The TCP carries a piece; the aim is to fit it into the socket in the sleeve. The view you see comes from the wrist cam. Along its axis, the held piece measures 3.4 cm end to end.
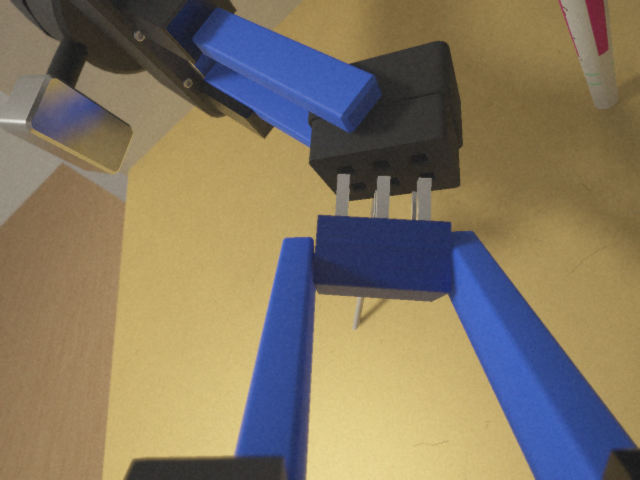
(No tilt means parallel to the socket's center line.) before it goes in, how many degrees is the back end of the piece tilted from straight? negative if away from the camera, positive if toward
-7°
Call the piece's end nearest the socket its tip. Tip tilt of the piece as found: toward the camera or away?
As found, the tip is tilted 7° toward the camera.
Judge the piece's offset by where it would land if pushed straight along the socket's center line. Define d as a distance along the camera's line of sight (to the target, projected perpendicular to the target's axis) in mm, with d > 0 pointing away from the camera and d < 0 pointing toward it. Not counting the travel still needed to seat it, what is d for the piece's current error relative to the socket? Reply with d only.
-6
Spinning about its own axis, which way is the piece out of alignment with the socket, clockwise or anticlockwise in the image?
It's out clockwise.
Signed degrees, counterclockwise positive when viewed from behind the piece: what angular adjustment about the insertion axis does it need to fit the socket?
+21
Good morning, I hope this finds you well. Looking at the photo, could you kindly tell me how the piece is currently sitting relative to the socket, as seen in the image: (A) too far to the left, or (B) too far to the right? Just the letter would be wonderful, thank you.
A
